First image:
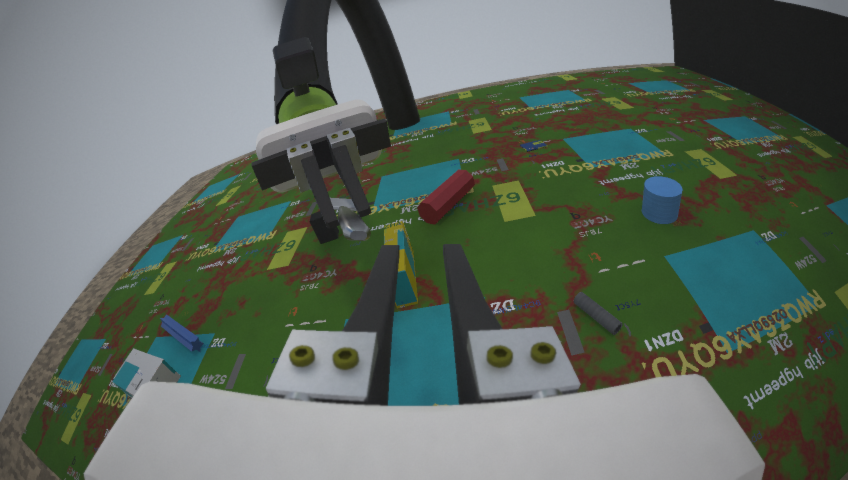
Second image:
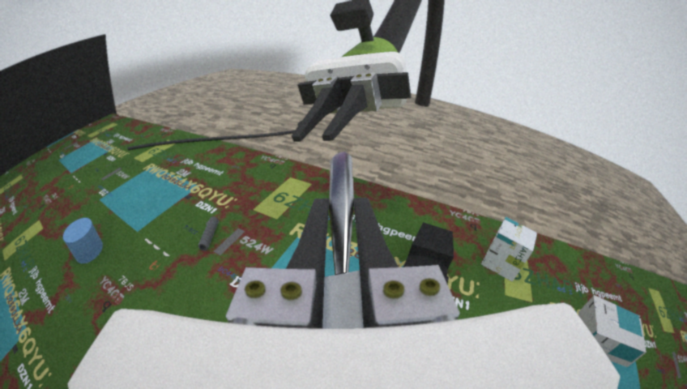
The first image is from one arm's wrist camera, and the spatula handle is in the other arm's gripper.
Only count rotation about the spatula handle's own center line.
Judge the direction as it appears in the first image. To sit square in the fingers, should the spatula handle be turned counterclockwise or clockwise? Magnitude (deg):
23.1 degrees counterclockwise
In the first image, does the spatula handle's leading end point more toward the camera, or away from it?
Toward
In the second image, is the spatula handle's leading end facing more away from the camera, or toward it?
Away
